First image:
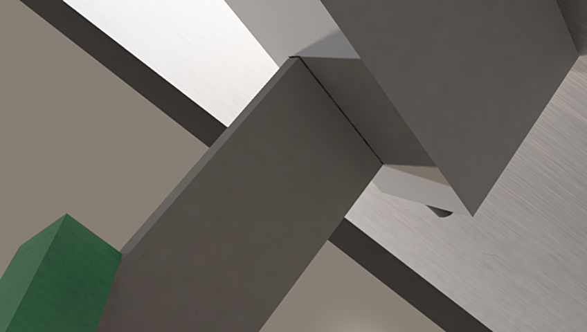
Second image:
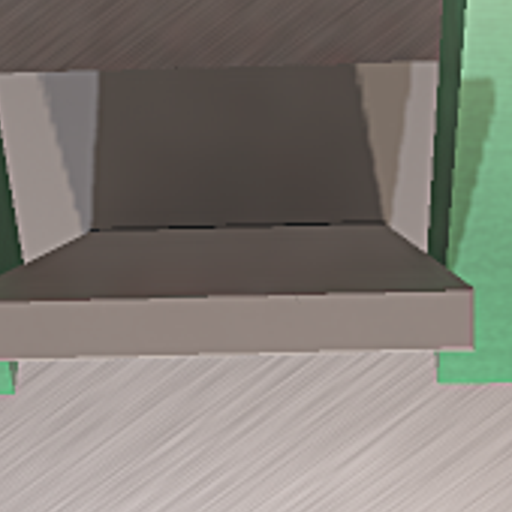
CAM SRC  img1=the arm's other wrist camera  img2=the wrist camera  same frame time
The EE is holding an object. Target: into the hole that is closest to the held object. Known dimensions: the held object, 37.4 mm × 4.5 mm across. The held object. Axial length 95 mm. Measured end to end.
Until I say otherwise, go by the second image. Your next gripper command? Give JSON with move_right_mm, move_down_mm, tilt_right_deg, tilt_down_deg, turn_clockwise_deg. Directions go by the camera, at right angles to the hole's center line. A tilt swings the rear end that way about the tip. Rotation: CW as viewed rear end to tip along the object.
{"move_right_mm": 0.0, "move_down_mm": -0.1, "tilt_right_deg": 0, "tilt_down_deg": 0, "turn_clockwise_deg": 0}
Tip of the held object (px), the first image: [338, 114]
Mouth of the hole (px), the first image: [339, 113]
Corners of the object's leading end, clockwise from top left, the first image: [288, 57], [298, 57], [383, 164], [372, 162]
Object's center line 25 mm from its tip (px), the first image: [276, 192]
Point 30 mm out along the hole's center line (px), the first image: [263, 208]
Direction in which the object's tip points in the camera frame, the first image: [0.60, -0.75, 0.26]
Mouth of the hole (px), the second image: [237, 244]
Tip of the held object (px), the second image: [238, 245]
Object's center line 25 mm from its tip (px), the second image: [233, 258]
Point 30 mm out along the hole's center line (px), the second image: [231, 260]
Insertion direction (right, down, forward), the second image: [0.02, -0.13, 0.99]
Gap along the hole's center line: 0.2 mm
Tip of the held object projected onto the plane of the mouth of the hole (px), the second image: [238, 245]
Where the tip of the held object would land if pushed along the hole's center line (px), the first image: [339, 113]
